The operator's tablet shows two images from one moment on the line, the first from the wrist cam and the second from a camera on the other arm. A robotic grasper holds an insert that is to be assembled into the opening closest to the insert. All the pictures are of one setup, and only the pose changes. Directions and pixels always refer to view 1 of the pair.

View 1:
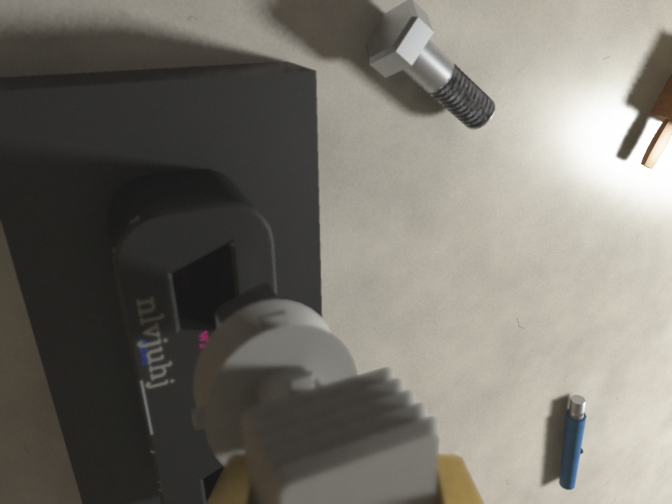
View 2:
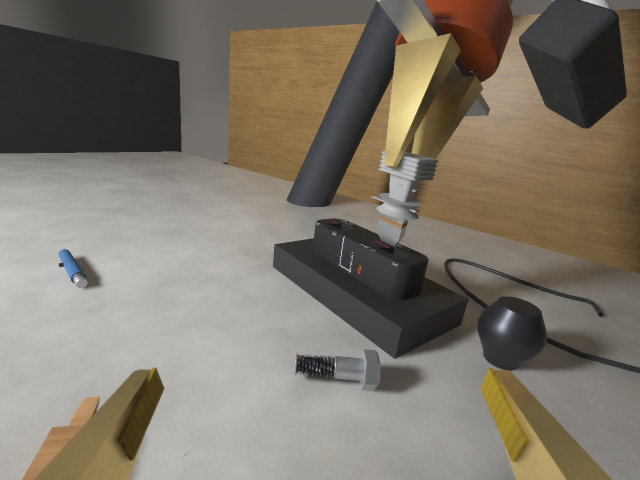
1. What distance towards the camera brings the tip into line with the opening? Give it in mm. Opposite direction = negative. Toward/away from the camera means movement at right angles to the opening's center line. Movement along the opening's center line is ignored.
4.1

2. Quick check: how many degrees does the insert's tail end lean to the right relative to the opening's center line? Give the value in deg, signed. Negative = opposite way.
1.1

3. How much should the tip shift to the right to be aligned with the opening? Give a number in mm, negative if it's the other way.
-3.9

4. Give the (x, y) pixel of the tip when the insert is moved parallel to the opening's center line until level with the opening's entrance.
(229, 303)

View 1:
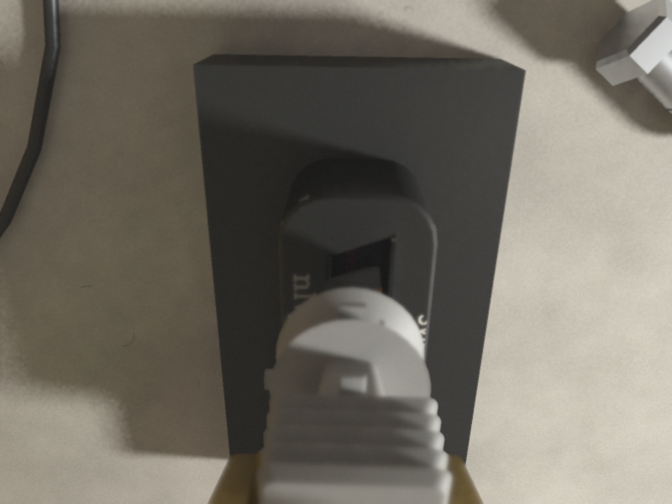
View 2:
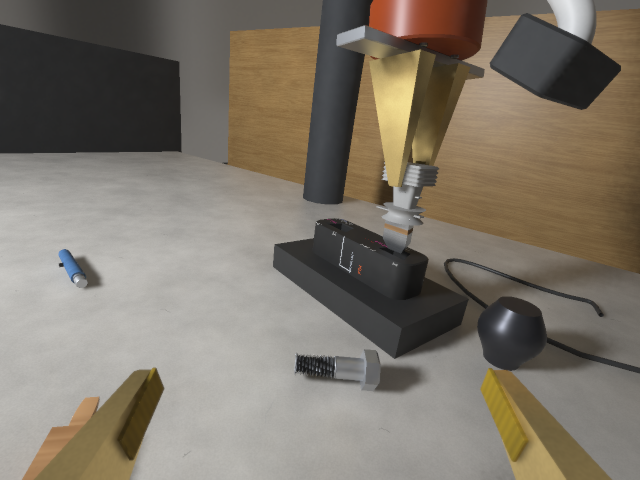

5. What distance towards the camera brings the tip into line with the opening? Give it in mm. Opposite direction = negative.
0.8

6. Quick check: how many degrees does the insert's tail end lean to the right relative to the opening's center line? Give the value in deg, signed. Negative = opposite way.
-0.5

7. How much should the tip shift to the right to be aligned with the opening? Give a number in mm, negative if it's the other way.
2.1

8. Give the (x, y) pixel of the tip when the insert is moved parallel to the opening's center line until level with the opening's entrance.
(349, 290)

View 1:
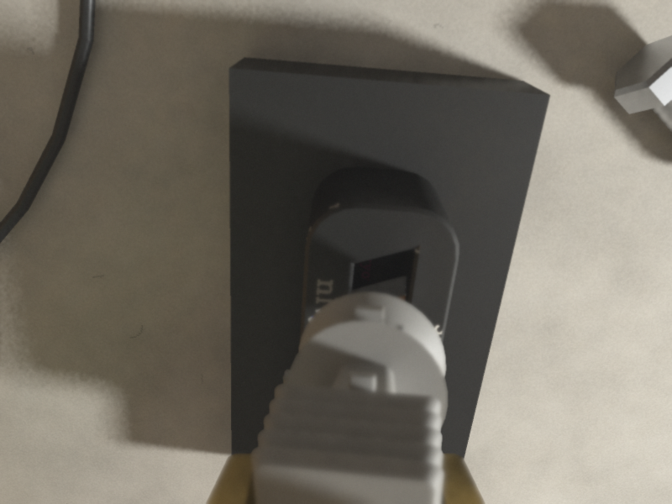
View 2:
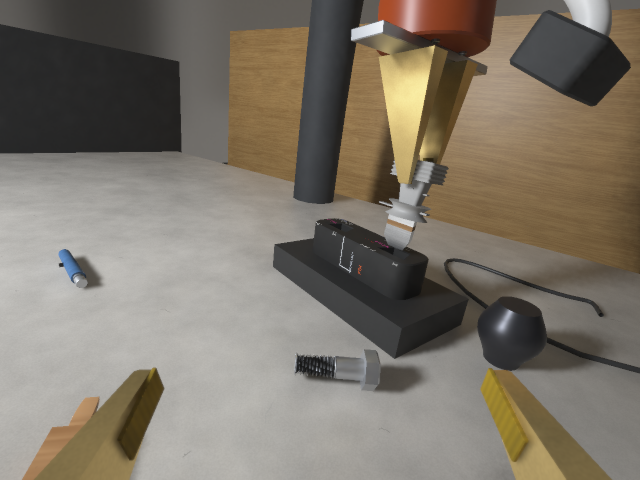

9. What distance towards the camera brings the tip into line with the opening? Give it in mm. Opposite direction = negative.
-0.1

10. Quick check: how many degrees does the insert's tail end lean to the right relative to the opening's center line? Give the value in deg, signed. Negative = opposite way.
-7.2

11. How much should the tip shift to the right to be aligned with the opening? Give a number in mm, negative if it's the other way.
0.4

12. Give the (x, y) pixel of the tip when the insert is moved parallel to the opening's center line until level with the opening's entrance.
(378, 294)

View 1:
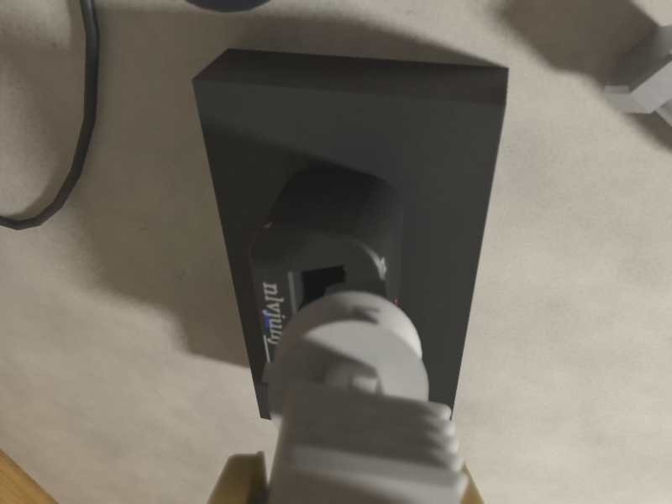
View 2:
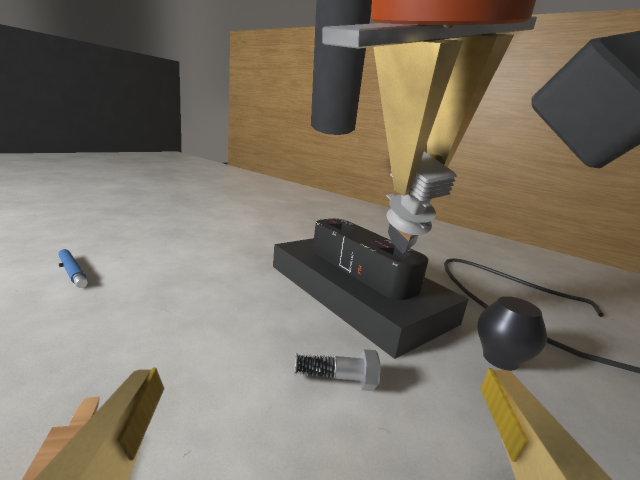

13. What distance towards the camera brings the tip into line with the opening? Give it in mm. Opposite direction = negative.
-12.9

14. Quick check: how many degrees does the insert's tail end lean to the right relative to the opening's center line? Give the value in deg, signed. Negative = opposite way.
9.5

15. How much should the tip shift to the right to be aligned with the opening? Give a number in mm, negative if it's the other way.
-6.3

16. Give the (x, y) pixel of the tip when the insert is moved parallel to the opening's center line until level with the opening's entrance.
(356, 274)

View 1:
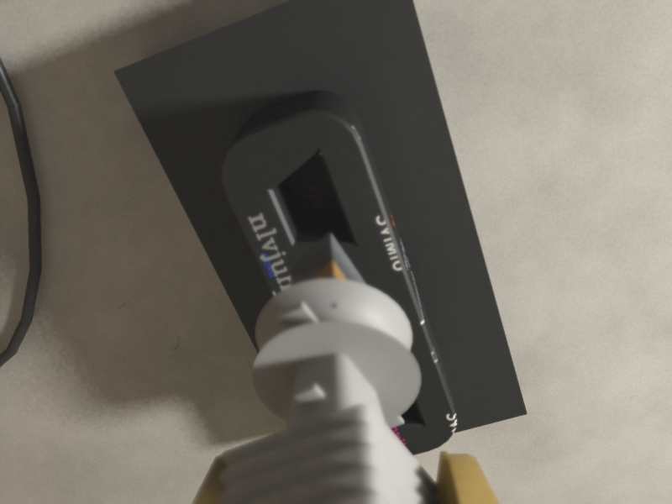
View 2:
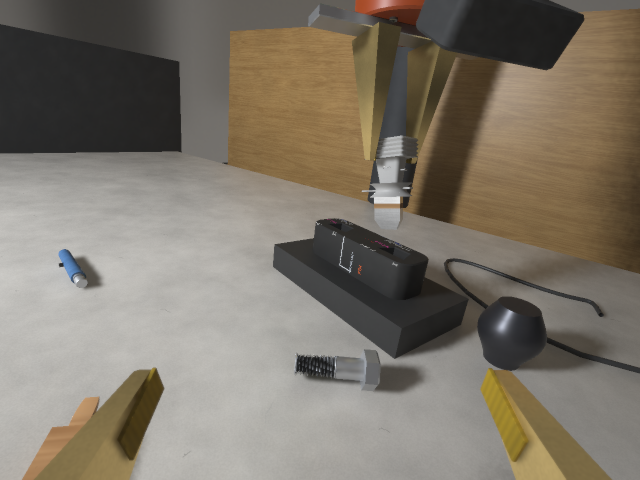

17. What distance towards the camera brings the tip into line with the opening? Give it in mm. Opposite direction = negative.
4.2

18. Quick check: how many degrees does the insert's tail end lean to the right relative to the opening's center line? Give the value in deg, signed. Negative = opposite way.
5.4

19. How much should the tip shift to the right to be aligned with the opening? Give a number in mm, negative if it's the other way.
-5.4

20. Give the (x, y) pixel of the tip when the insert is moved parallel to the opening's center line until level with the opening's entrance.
(330, 227)

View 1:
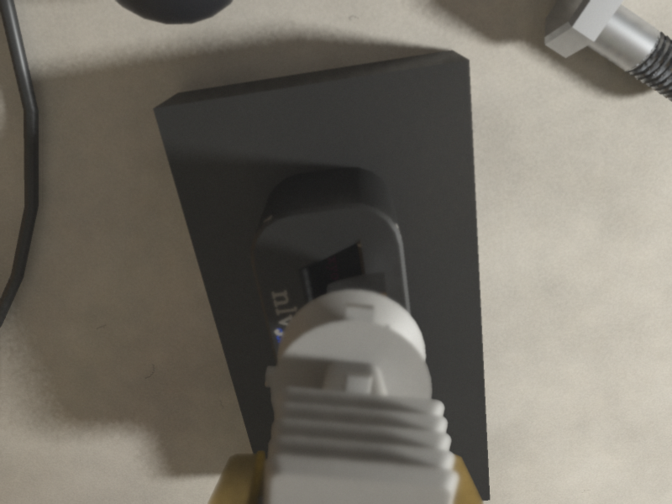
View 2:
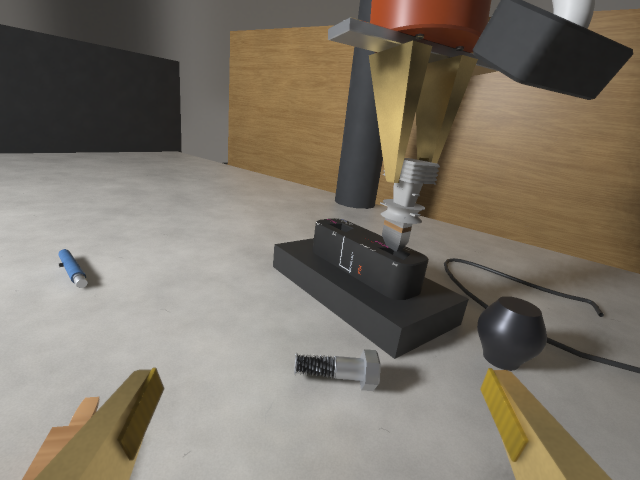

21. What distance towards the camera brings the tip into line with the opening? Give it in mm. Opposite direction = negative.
-1.7

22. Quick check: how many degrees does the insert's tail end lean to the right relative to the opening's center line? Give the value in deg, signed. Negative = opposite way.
-0.9

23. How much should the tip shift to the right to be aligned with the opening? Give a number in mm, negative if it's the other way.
-3.6

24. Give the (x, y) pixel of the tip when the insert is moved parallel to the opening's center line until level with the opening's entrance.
(351, 288)
